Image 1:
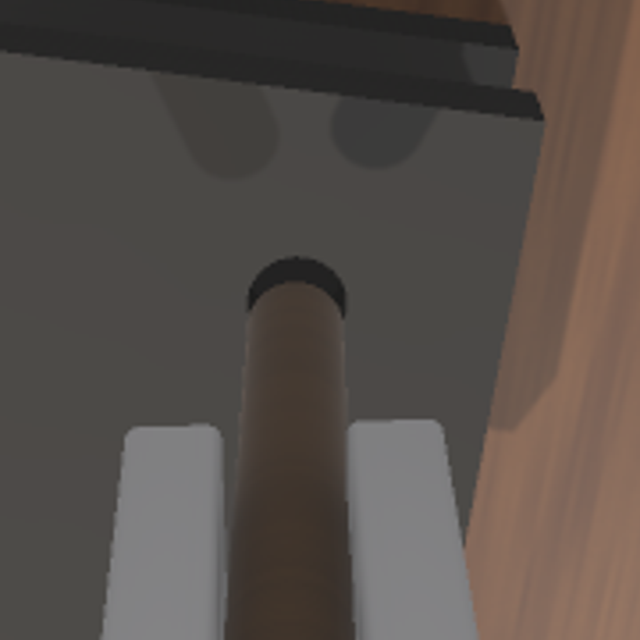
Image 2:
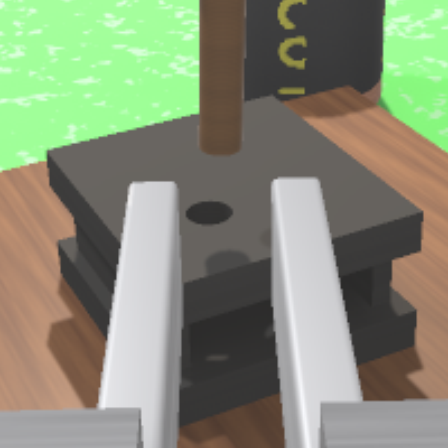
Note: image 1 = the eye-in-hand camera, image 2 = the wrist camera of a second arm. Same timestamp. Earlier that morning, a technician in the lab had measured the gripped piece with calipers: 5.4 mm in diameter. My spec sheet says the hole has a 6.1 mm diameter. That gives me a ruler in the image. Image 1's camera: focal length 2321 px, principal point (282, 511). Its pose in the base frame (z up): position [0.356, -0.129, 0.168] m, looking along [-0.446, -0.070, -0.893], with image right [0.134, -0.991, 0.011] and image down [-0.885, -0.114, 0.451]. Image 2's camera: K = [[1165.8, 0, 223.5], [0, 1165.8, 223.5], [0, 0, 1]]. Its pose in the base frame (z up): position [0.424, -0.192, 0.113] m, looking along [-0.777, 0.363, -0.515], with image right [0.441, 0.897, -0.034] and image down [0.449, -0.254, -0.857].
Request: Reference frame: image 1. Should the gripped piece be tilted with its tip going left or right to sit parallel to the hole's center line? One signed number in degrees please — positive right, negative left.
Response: -1.1
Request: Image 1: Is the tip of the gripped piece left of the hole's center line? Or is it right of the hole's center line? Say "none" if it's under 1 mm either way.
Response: none
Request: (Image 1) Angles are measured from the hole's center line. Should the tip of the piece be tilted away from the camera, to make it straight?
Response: No
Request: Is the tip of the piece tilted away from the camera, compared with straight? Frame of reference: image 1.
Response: Yes
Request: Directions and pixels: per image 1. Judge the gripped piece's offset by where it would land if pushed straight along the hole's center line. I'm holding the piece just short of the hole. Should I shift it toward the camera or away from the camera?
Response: I should shift it away from the camera.
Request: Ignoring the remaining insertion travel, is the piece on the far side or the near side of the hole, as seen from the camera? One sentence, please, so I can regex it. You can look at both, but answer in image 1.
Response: It is on the near side.
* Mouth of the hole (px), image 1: (297, 304)
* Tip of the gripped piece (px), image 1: (295, 328)
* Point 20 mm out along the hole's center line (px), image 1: (303, 443)
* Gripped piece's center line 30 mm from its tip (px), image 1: (291, 550)
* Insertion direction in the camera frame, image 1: [-0.01, -0.45, 0.89]
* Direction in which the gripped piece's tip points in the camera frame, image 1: [0.01, -0.40, 0.92]
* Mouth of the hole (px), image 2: (209, 212)
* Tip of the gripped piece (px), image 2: (220, 145)
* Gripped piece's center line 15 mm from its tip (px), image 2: (222, 32)
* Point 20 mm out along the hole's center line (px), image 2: (202, 70)
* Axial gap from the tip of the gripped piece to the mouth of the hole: 10.9 mm
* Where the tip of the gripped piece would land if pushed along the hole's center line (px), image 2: (223, 221)
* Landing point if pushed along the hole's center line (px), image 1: (292, 259)
